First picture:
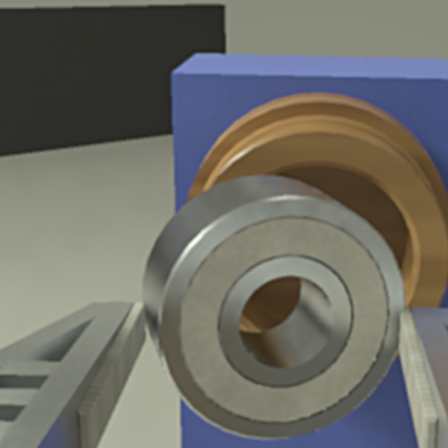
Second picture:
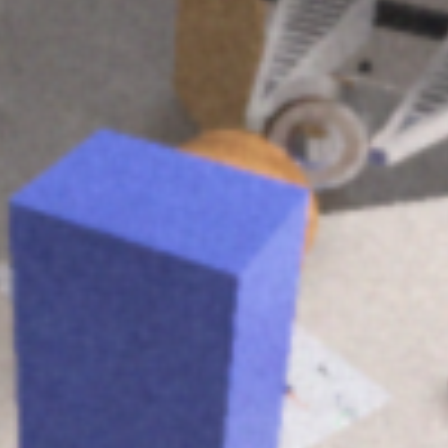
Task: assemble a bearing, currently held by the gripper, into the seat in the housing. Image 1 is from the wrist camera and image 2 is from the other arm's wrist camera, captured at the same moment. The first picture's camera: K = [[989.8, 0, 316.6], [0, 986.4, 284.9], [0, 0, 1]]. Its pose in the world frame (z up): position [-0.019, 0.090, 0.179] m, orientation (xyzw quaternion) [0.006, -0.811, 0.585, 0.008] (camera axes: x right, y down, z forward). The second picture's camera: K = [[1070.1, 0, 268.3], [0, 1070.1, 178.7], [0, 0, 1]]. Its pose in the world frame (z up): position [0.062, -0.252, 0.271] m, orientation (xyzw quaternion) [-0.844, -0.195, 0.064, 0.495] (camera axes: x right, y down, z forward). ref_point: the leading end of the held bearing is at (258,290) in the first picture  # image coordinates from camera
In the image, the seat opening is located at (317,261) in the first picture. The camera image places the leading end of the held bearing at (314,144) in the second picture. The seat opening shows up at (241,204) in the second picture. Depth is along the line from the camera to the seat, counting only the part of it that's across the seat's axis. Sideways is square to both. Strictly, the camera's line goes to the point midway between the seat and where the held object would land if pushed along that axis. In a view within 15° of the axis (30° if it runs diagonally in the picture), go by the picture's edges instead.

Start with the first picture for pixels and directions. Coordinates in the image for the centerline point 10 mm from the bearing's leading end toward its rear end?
(281,316)
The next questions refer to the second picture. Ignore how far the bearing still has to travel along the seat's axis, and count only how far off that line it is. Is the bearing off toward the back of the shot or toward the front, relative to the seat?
Toward the front
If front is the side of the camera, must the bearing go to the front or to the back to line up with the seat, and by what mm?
To the back, 8.0 mm.
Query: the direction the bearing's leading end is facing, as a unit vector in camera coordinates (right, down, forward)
[-0.10, 0.52, -0.85]
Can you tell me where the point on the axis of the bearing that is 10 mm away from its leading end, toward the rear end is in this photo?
(317,125)
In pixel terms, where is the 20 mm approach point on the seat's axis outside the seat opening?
(274,168)
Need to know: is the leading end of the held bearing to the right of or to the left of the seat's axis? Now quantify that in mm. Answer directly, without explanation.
3.5 mm right
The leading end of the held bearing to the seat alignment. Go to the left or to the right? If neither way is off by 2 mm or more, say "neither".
Left
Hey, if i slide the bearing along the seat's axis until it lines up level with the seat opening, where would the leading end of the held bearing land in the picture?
(270,194)
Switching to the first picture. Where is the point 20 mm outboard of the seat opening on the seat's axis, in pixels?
(317,307)
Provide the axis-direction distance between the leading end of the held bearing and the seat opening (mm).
28.8
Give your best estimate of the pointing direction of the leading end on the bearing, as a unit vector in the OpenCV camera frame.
[-0.30, -0.28, 0.91]
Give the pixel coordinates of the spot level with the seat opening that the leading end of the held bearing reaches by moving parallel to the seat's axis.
(270,227)
